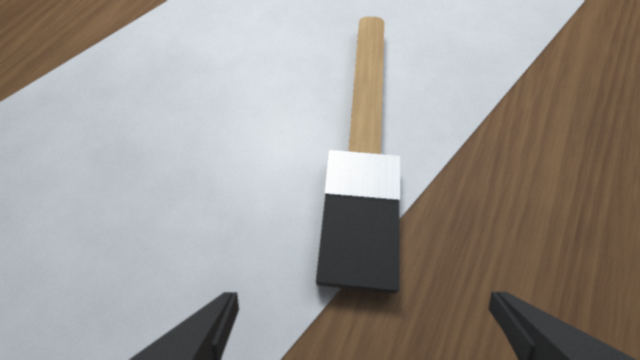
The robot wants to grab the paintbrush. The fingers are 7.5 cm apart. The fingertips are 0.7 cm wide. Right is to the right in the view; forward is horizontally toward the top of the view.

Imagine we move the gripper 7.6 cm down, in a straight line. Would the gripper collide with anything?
Yes

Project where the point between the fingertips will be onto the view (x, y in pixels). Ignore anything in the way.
(349, 316)
